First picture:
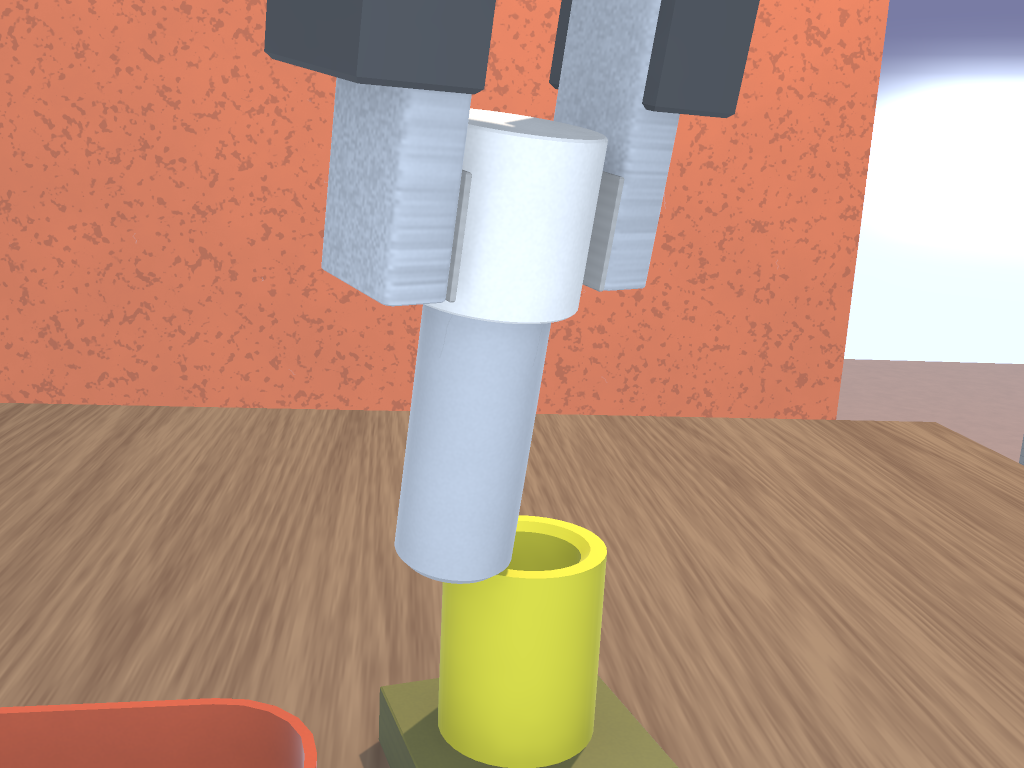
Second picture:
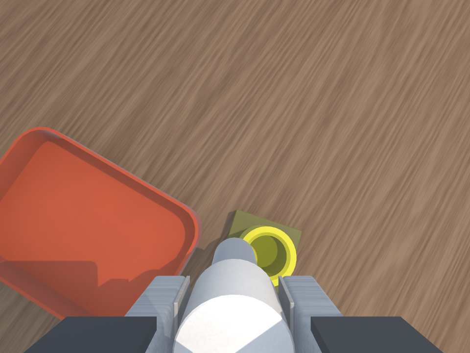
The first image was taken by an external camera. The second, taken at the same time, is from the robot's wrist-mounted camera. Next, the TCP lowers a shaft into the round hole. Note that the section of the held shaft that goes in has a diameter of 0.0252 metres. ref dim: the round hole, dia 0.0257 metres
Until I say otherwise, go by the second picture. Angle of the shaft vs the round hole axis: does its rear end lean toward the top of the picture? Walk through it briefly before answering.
Tip at [234, 257]
50 mm back along its center line: [234, 292]
If it were straight, that would be at [235, 272]
The difference has a component of 20.2 px toward the bottom of the picture
At about 2.42 px/mm, that's 20.2 / 2.42 = 8.3 mm
Its rear end leans asin(8.3 / 50) = 10° that way, so its tip points toward the top of the picture
=> no
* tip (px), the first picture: [452, 556]
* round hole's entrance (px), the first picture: [525, 544]
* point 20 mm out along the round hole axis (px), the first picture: [530, 460]
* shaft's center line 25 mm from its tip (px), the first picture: [467, 451]
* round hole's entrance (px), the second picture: [267, 256]
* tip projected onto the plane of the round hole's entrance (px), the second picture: [234, 256]
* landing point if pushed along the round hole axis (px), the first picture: [452, 564]
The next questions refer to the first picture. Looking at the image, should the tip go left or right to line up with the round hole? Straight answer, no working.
right
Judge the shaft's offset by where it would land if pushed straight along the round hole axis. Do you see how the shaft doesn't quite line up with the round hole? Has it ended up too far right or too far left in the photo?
It's ended up too far left.
